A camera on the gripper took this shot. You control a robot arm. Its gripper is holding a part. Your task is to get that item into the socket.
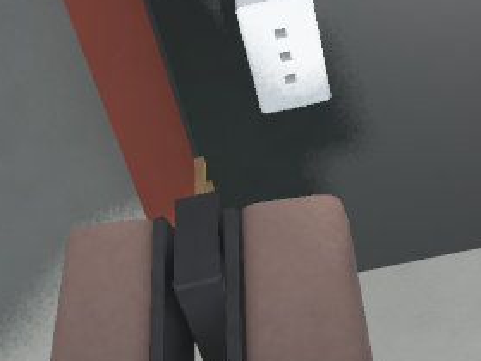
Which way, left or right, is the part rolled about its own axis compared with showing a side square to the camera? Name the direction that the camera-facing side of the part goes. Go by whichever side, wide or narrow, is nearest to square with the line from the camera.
left
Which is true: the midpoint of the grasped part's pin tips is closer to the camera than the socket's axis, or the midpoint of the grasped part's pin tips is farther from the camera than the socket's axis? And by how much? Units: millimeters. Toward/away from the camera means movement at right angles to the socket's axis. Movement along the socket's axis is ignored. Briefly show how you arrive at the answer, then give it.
Tip at [208, 185], socket at [285, 57]
Gap along the axis ≈ 18.1 mm
Pushed straight in, it lands at [204, 100]
Its miss has a component of 32.8 px farther from the camera
Scale that way ≈ 6.49 px/mm
Offset = 32.8 / 6.49 = 5.1 mm
Answer: farther, 5.1 mm
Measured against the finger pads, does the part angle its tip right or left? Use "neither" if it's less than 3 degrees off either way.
left
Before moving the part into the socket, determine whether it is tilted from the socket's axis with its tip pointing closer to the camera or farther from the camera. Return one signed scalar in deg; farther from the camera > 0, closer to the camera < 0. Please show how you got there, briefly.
Tip at [208, 185]
20 mm back along its center line: [212, 307]
If it were straight, that would be at [214, 312]
The difference has a component of 5.7 px closer to the camera
At about 7.2 px/mm, that's 5.7 / 7.2 = 0.8 mm
Its back end leans asin(0.8 / 20) = 2° that way, so its tip points farther from the camera
Answer: +2
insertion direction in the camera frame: [-0.05, -0.59, 0.81]
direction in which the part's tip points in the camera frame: [-0.05, -0.55, 0.83]
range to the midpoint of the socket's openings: 11.3 cm
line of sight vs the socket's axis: 31 degrees
